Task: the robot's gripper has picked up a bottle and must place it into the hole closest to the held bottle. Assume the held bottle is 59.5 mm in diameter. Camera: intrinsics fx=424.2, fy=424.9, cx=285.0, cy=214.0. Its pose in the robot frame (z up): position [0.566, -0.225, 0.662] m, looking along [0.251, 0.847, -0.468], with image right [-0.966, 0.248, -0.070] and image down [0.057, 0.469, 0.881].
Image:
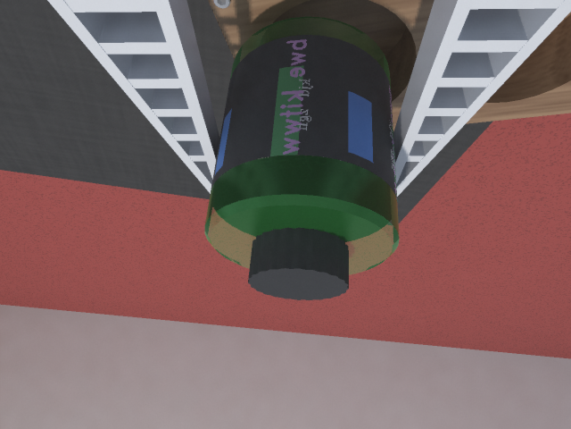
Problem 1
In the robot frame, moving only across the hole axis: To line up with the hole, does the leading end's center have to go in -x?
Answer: Yes
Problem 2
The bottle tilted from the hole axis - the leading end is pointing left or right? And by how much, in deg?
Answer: 0 deg
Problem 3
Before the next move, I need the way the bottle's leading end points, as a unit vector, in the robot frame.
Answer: [0.00, -0.01, -1.00]
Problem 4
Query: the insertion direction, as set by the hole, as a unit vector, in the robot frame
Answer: [0.00, 0.00, -1.00]
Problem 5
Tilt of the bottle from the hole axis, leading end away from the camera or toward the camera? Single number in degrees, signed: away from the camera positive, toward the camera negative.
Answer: -1
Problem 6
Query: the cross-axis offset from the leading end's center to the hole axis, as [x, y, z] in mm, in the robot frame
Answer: [-8.8, 3.6, 0.0]
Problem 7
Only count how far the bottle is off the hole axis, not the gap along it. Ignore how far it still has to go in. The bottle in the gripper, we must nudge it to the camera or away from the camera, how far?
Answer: Away from the camera, 1.8 mm.
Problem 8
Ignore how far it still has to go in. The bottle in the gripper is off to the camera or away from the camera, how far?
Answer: To the camera, 1.8 mm.
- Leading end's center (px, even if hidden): (309, 80)
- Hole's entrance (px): (334, 68)
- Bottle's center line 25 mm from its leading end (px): (306, 132)
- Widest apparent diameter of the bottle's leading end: 146 px
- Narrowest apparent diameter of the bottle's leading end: 108 px
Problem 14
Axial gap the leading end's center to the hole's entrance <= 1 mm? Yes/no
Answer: No
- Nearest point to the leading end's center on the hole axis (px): (334, 84)
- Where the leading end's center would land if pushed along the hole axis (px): (310, 64)
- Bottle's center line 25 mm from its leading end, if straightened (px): (306, 132)
